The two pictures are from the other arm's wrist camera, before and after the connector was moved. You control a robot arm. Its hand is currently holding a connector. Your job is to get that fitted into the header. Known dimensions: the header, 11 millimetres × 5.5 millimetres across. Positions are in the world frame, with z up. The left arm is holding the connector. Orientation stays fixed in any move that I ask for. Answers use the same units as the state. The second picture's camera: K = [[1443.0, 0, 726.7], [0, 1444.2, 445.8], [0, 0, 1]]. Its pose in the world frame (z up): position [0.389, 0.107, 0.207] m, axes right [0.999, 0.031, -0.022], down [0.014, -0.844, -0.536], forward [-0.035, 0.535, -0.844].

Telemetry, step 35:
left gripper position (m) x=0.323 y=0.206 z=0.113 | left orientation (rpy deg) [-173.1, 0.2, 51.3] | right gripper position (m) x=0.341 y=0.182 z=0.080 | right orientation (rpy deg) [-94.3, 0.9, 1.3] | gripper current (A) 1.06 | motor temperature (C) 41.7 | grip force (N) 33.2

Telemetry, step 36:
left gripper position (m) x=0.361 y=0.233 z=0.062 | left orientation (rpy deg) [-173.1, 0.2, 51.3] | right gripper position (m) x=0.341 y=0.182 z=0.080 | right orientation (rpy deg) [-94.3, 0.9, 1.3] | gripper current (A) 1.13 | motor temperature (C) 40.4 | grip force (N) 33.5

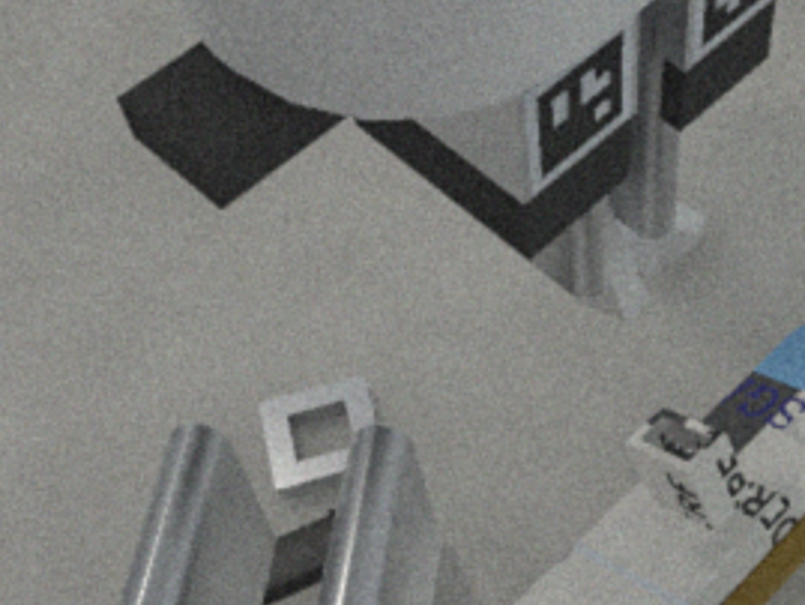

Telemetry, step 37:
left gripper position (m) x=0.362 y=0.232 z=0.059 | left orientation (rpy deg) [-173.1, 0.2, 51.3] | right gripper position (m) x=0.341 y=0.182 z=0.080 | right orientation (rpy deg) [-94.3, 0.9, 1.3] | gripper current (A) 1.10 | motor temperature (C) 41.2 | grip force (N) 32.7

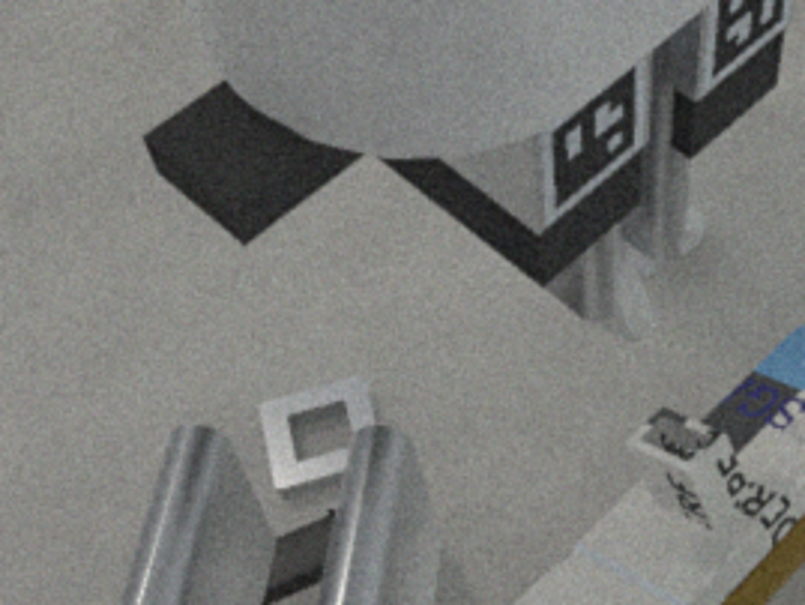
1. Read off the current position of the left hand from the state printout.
x=0.362 y=0.232 z=0.059
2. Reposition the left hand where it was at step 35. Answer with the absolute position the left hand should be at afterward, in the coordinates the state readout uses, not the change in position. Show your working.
Now at x=0.362 y=0.232 z=0.059
Move by x=-0.039 y=-0.026 z=0.054
x: 0.362 - 0.039 = 0.323
y: 0.232 - 0.026 = 0.206
z: 0.059 + 0.054 = 0.113
Answer: x=0.323 y=0.206 z=0.113
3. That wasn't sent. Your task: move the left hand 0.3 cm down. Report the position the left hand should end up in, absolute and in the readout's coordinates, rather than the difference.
x=0.362 y=0.232 z=0.056
